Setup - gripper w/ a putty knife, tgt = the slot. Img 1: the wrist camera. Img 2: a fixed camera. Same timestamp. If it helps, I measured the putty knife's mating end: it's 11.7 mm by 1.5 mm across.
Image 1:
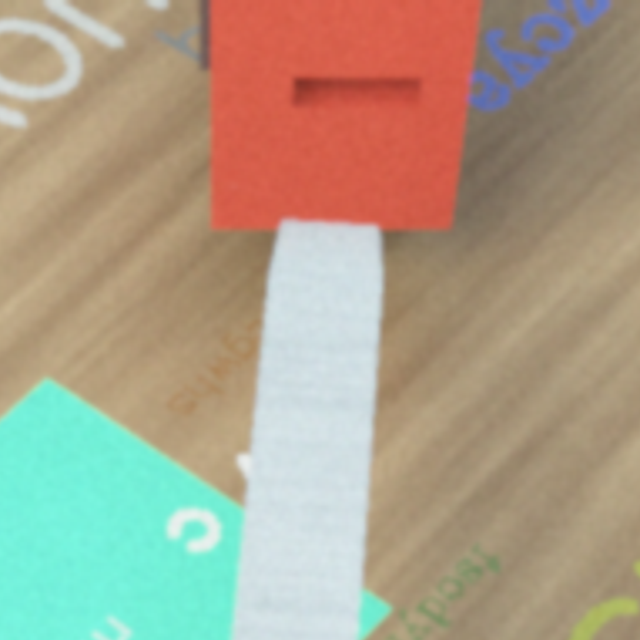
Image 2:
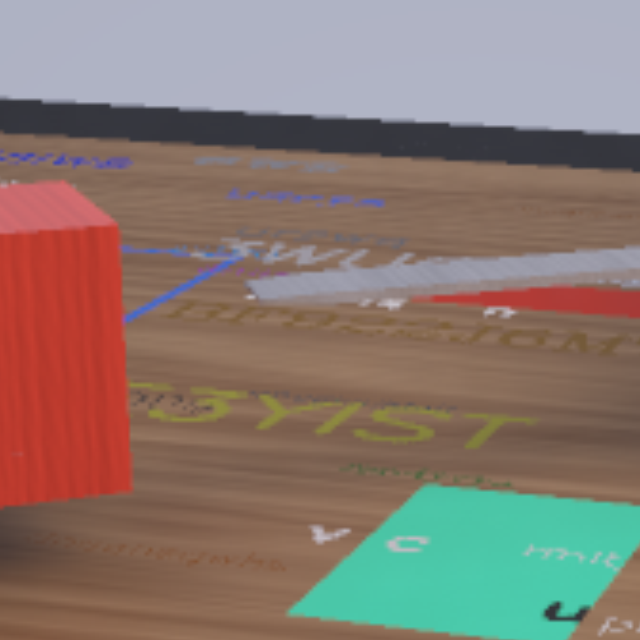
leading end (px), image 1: (330, 226)
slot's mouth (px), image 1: (357, 92)
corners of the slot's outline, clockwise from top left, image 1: (293, 77), (423, 77), (419, 107), (292, 107)
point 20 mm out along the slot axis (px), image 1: (362, 227)
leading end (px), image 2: (252, 293)
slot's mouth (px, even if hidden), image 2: (92, 304)
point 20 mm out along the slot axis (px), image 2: (242, 290)
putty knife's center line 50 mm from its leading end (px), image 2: (615, 264)
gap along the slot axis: 20.3 mm
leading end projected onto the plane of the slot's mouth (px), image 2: (99, 307)
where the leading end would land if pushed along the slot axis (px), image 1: (325, 89)

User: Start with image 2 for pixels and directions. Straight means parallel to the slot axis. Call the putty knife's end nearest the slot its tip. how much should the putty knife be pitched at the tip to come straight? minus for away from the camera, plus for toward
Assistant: +5°

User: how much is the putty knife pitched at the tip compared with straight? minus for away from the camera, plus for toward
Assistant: -5°

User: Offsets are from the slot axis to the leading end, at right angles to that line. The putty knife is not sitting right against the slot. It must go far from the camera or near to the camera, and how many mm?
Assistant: Far from the camera, by 3.5 mm.

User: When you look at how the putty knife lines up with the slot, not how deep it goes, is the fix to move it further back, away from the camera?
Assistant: Yes

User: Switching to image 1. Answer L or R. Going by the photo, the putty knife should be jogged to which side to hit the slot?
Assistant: R

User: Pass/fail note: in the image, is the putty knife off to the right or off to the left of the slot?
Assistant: Off to the left

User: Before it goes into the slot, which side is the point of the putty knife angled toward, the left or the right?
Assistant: It's angled toward the right.

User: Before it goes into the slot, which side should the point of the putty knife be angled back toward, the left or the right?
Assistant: It should be angled back toward the left.
